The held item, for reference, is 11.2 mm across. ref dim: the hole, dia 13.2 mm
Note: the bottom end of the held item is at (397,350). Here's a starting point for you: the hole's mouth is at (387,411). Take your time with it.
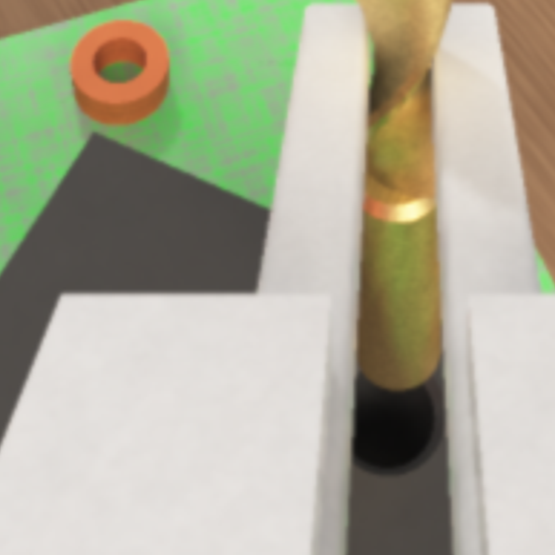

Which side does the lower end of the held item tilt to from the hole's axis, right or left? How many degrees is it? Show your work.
Lower end at (397,350)
50 mm back along its center line: (397,116)
If it were straight, that would be at (451,153)
The difference has a component of 63.0 px left
At about 9.64 px/mm, that's 63.0 / 9.64 = 6.5 mm
Its back end leans asin(6.5 / 50) = 7° that way, so its lower end points right
Answer: right, 7 degrees

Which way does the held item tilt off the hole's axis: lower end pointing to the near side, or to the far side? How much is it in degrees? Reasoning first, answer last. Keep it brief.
Lower end at (397,350)
50 mm back along its center line: (397,116)
If it were straight, that would be at (451,153)
The difference has a component of 22.4 px to the far side
At about 8.53 px/mm, that's 22.4 / 8.53 = 2.6 mm
Its back end leans asin(2.6 / 50) = 3° that way, so its lower end points to the near side
Answer: near side, 3 degrees

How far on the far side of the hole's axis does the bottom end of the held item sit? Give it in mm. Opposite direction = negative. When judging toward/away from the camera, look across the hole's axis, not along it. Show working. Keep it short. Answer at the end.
Lower end at (397,350), hole at (387,411)
Gap along the axis ≈ 9.7 mm
Pushed straight in, it lands at (389,379)
Its miss has a component of 31.0 px to the far side
Scale that way ≈ 7.73 px/mm
Offset = 31.0 / 7.73 = 4.0 mm
Answer: 4.0
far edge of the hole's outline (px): (400,362)
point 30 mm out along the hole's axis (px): (414,315)
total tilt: 8 degrees
